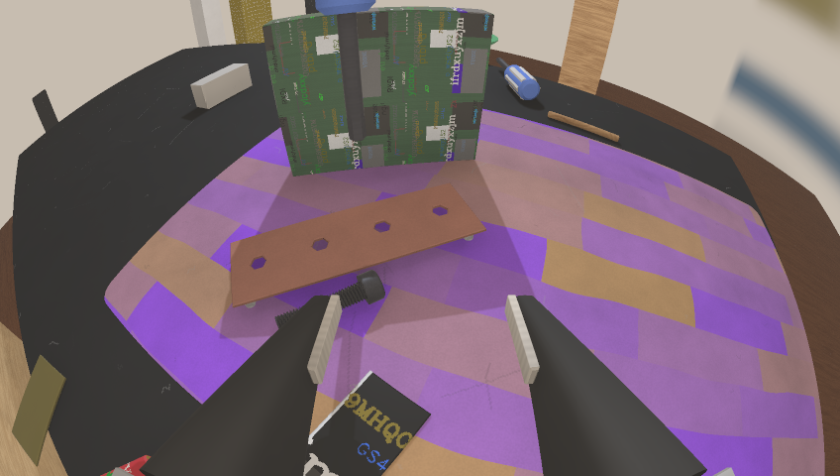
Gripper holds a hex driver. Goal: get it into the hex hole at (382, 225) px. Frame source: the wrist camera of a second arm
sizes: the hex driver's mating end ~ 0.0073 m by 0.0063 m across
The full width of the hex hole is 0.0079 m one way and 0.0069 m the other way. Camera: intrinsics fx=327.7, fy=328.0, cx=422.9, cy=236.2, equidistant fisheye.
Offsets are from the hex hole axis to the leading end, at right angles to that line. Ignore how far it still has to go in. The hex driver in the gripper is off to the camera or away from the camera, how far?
Away from the camera, 16 mm.

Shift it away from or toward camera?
Toward

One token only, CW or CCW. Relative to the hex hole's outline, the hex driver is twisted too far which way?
CW

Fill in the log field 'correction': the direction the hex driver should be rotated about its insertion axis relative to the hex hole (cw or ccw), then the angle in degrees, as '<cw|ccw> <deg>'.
ccw 9

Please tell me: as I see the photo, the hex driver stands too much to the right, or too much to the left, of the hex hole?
Too much to the left

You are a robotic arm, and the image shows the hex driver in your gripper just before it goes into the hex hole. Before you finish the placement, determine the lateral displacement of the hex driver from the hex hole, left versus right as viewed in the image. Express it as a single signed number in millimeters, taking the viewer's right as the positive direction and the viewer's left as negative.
-7 mm

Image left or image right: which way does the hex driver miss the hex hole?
Image left

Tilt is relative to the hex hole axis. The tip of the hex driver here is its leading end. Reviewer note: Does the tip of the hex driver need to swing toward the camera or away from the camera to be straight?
The tip needs to swing 6° away from the camera.

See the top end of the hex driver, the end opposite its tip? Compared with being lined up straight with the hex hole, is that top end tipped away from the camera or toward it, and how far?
Away from the camera, 6 degrees.

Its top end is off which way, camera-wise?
Away from the camera.
